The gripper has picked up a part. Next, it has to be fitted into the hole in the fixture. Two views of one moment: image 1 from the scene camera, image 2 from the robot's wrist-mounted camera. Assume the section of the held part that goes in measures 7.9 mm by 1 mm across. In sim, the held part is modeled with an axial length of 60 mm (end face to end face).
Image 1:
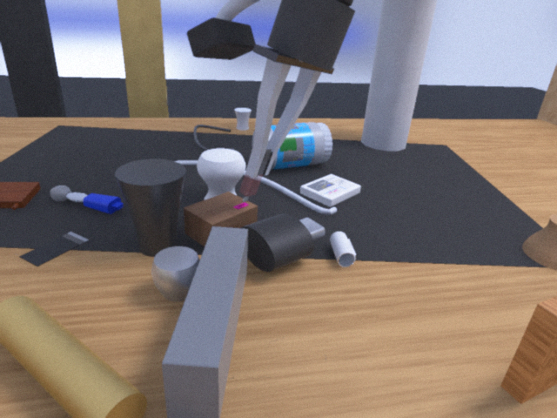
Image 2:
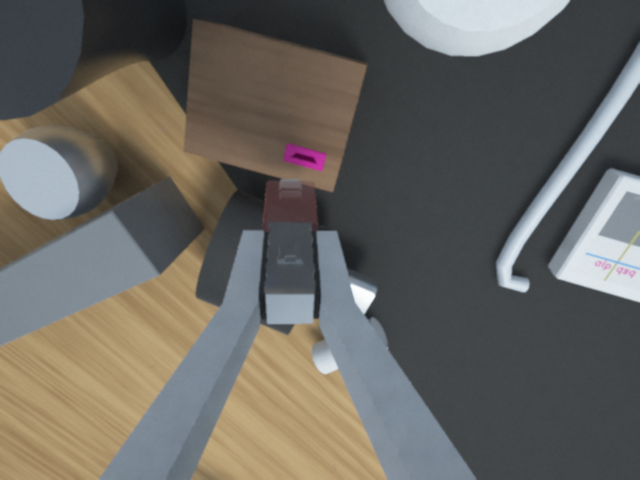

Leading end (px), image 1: [244, 201]
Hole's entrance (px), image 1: [241, 205]
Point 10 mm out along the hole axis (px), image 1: [241, 196]
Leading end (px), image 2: [290, 180]
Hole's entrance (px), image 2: [304, 157]
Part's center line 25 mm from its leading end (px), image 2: [290, 221]
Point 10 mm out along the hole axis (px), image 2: [299, 164]
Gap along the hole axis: 7.9 mm
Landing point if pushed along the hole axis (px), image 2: [294, 173]
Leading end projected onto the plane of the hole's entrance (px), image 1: [244, 208]

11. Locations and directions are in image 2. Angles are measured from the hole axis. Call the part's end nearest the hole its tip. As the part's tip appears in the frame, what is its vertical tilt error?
Tip tilted up

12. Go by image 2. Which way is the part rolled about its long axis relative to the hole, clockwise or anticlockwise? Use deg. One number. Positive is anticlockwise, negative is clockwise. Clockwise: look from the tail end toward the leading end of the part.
10

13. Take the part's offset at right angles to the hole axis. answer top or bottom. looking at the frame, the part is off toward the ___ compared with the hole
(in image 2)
bottom

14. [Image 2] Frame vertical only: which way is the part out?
Toward the bottom

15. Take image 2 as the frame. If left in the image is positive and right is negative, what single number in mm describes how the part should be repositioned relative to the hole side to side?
-3.7 mm

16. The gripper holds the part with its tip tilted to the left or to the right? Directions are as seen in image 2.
The tip is tilted to the left.

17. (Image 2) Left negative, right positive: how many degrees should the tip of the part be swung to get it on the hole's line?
10°
